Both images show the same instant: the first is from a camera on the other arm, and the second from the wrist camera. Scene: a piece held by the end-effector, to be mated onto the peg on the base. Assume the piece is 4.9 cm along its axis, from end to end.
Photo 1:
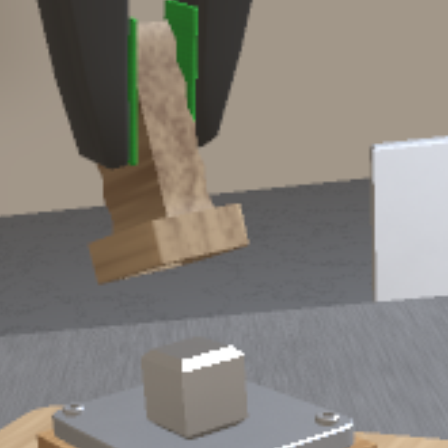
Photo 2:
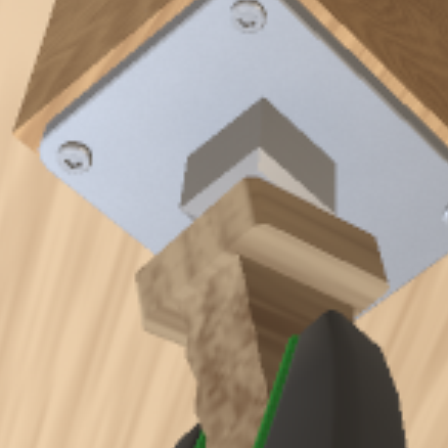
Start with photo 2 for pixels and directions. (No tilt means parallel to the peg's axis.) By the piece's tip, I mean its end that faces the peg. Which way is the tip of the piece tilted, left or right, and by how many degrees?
Left, 12.1 degrees
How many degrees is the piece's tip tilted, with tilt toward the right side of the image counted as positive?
-12.1°
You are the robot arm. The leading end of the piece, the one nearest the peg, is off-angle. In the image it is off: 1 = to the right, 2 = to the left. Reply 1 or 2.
2
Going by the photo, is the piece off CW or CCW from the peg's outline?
It's off 4.7° CCW.
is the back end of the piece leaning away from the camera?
yes
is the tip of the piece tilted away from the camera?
no
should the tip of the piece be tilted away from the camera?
yes
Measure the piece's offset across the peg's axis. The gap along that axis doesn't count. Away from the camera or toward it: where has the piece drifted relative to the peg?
Toward it
